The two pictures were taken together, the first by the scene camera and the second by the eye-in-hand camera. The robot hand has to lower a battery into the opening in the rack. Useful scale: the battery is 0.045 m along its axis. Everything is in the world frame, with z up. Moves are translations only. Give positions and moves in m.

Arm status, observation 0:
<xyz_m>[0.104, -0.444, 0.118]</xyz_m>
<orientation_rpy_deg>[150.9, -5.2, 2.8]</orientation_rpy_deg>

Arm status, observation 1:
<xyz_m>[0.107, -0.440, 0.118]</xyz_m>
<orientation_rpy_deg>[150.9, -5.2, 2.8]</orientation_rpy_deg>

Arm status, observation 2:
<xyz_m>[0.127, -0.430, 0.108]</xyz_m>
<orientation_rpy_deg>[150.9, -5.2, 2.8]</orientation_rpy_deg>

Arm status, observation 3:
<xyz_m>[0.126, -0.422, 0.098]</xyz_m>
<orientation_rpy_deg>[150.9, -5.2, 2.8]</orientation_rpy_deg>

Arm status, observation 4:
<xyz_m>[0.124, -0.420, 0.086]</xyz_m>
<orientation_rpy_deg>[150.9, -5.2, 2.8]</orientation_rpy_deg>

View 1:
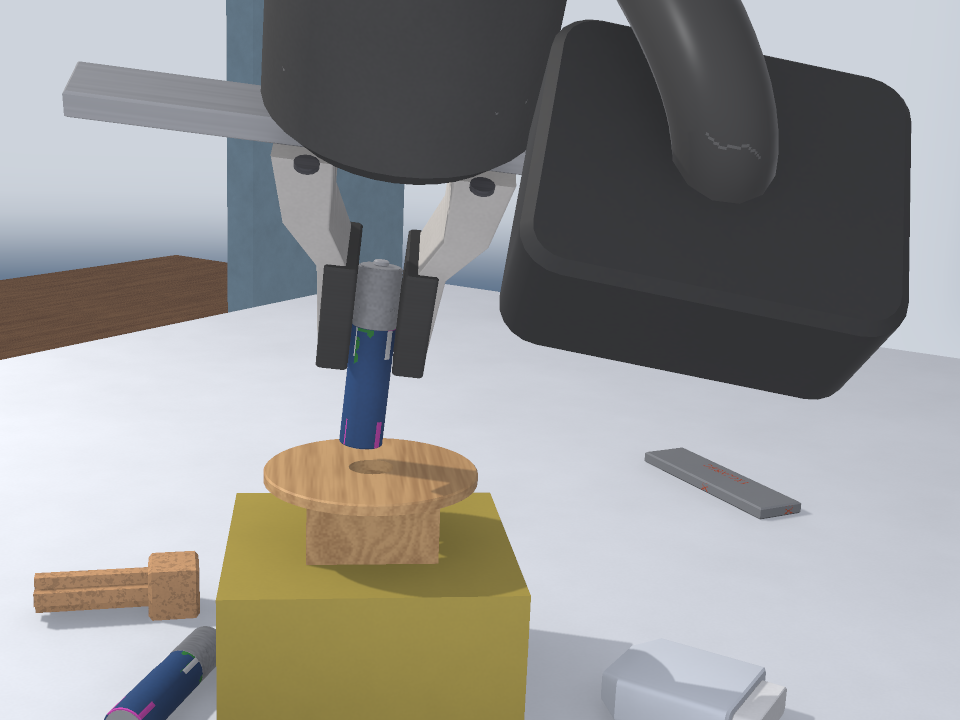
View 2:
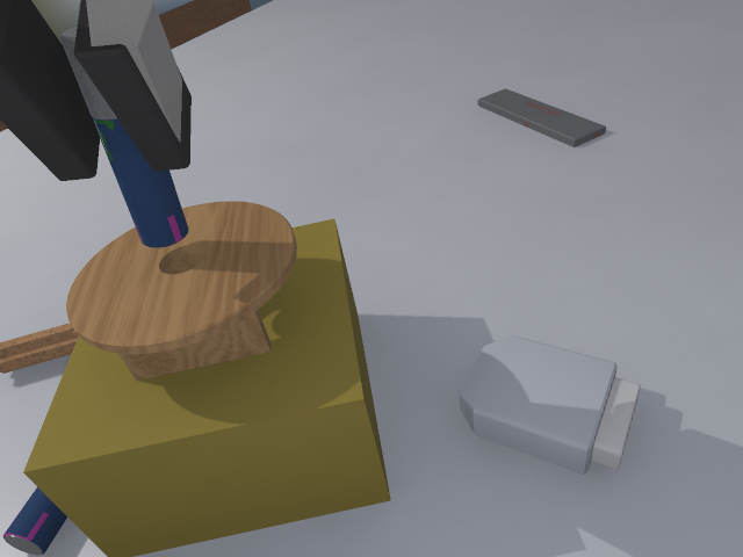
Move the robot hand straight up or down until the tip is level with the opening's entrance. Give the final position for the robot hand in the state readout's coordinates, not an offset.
[0.124, -0.420, 0.081]

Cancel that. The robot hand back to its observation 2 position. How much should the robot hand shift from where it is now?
[0.003, -0.010, 0.022]

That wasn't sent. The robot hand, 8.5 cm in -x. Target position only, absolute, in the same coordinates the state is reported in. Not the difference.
[0.039, -0.420, 0.086]
